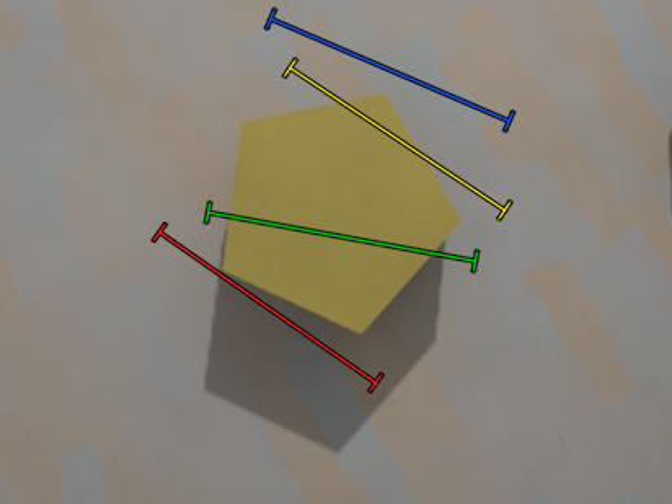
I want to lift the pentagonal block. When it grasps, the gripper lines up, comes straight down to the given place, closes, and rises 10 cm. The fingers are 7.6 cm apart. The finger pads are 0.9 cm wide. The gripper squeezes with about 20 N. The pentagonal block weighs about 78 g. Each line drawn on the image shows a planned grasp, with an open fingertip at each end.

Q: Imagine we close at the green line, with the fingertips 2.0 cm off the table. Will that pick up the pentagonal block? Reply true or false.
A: true
